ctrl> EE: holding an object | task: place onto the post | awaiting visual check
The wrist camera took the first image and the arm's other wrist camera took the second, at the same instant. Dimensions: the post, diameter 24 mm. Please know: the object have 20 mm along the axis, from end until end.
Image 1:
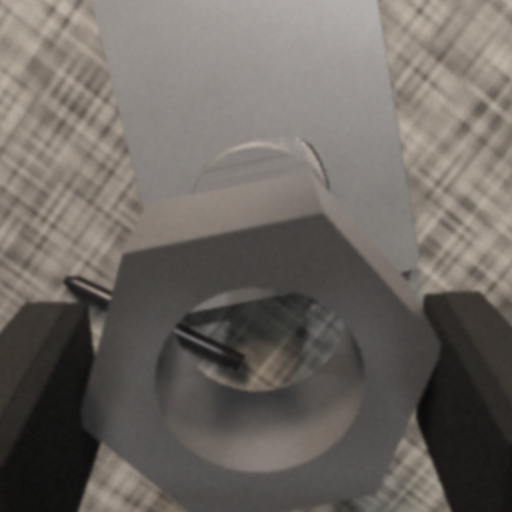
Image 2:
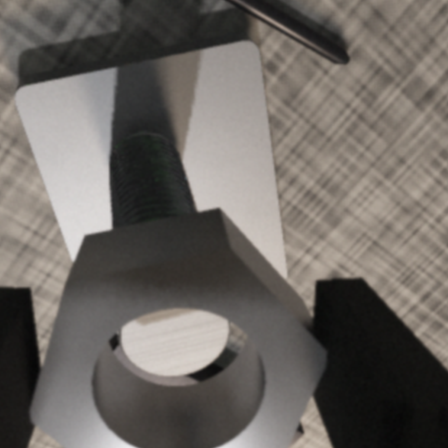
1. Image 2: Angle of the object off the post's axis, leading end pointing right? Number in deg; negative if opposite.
+4

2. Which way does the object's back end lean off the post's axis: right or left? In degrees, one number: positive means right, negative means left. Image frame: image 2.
-4

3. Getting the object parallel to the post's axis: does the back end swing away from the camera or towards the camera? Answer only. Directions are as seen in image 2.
Away

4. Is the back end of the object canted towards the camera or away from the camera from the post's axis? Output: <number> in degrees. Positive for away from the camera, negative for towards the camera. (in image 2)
-11

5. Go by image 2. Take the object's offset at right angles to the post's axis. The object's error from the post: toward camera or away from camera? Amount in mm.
Toward camera, 12.6 mm.

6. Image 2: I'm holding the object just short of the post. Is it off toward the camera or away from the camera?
It's off toward the camera.

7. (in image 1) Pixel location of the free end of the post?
(260, 216)

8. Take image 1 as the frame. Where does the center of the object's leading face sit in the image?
(259, 315)

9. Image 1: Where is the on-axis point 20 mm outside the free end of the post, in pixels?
(247, 233)

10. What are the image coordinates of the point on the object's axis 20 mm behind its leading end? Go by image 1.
(261, 383)

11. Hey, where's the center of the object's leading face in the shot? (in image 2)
(178, 324)

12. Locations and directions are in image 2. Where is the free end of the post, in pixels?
(175, 334)

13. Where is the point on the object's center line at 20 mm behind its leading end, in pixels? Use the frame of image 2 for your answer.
(179, 385)

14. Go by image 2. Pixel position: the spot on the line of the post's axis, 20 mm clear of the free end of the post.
(187, 402)

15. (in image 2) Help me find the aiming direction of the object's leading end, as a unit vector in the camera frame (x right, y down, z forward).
[-0.10, -0.40, 0.91]

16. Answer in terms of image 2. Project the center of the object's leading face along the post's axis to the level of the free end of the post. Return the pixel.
(170, 282)

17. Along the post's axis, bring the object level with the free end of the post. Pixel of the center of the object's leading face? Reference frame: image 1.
(267, 294)

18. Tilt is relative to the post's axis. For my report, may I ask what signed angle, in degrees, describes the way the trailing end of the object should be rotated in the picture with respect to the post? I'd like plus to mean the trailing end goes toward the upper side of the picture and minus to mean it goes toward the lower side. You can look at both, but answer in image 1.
+10°

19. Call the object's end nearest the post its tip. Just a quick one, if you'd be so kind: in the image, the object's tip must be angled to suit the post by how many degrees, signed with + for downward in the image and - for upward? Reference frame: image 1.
+10°

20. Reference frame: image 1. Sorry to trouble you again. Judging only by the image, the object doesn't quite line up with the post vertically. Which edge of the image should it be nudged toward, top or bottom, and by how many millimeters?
Top, 12.6 mm

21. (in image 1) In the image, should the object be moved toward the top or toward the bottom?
Top
